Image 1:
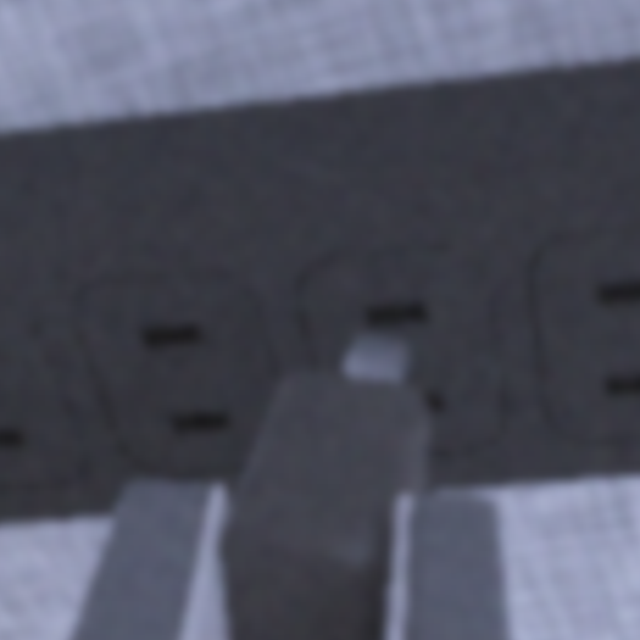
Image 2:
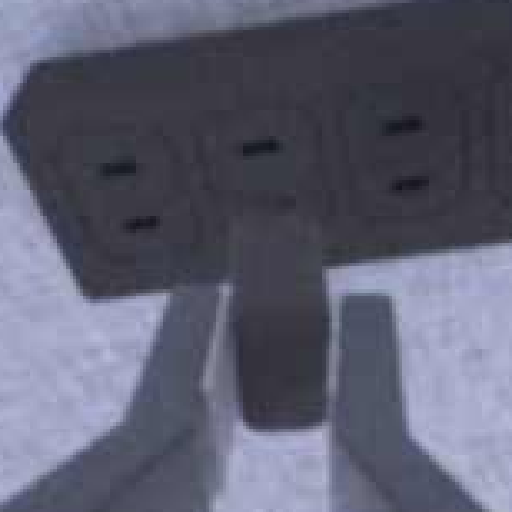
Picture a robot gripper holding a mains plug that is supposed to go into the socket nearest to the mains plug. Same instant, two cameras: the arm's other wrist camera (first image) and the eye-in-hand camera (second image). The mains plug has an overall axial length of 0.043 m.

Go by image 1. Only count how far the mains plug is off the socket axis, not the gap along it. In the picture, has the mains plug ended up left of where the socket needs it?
Yes

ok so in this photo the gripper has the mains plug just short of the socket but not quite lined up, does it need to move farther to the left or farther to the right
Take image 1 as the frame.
farther to the right

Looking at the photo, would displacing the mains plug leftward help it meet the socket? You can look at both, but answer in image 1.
No

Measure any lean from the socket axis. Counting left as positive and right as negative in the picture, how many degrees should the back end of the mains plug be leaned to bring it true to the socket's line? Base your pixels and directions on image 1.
-5.1°

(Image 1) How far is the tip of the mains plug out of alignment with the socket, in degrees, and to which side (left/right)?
5.1 degrees, right

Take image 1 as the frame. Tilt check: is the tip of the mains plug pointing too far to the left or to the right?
right

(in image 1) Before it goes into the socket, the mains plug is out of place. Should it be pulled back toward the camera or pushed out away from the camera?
Pushed out

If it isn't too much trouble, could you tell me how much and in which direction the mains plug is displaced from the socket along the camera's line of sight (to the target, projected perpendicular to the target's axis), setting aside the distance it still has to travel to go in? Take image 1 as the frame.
4 mm toward the camera

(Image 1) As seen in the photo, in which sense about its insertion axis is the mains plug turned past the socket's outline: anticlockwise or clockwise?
clockwise

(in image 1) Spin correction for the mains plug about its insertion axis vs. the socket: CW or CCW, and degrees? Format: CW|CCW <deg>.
CCW 10.8
